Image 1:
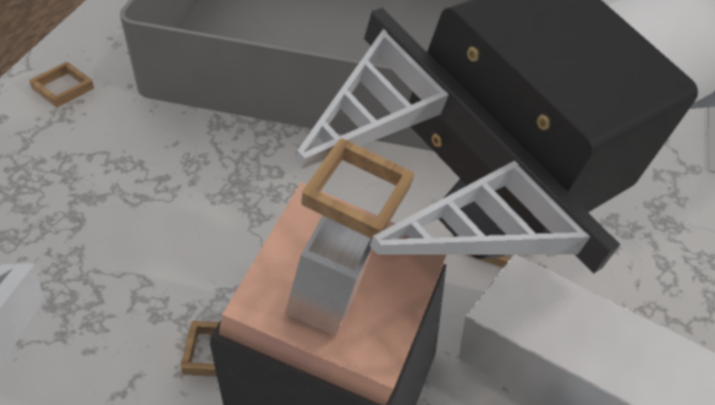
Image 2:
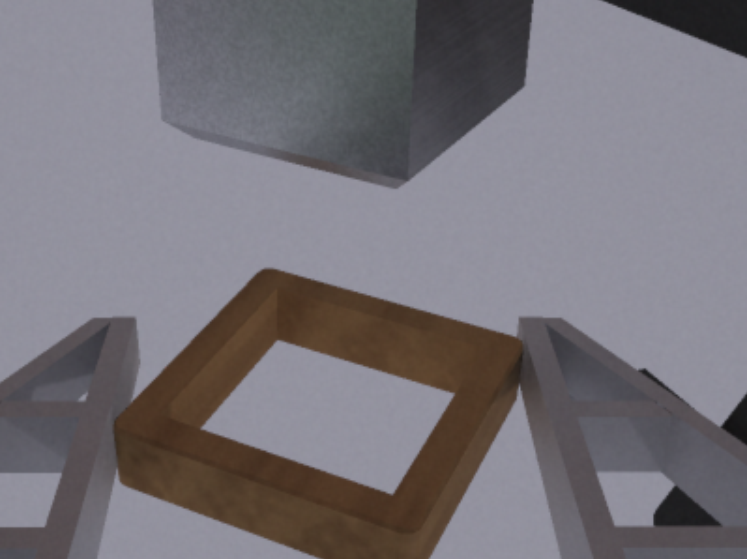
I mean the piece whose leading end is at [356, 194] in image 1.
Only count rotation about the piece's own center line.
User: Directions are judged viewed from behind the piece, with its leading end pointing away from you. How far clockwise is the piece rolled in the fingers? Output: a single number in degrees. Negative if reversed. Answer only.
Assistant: -26

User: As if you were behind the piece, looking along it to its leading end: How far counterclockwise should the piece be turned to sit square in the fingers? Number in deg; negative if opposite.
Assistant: -26
